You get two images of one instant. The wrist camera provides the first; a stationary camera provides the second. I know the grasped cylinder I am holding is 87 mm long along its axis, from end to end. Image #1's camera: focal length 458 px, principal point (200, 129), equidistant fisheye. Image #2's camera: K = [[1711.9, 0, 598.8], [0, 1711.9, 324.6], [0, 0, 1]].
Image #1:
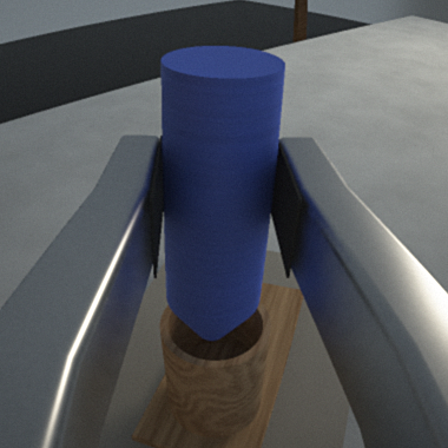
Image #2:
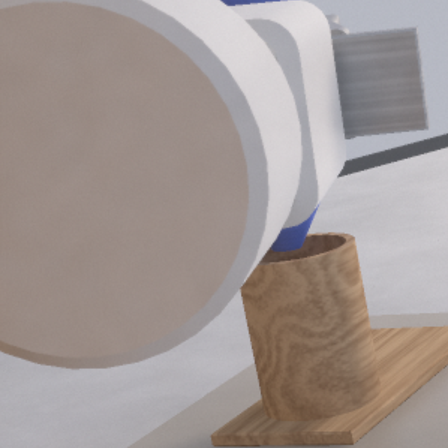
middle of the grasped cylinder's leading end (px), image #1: (211, 330)
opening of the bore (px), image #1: (215, 323)
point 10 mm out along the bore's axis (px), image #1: (215, 302)
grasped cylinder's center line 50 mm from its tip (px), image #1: (217, 200)
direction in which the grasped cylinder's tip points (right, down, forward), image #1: [-0.02, 0.92, 0.40]
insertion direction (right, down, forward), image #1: [0.02, 0.91, 0.42]
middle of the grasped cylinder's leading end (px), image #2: (287, 248)
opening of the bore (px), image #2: (294, 248)
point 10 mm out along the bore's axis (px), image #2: (288, 216)
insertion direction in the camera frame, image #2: [0.13, 0.95, 0.28]
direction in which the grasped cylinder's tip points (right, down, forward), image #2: [0.10, 0.96, 0.26]
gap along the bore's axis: 1 mm
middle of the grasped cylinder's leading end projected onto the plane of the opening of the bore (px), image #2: (288, 252)
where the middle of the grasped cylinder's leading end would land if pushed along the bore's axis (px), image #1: (211, 332)

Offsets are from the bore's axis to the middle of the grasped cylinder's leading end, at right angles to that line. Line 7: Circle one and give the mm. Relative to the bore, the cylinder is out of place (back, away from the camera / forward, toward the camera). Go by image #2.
Forward, toward the camera, 4 mm

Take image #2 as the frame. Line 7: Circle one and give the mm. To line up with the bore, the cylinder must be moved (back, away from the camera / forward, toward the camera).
Back, away from the camera, 4 mm

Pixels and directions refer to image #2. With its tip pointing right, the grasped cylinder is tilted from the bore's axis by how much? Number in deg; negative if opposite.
-2.3

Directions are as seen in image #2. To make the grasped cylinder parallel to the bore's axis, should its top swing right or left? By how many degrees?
left, 2.3 deg

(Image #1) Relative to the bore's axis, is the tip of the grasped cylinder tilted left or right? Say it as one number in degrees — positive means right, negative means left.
-2.1

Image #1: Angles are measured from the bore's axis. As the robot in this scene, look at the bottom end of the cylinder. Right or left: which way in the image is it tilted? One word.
left
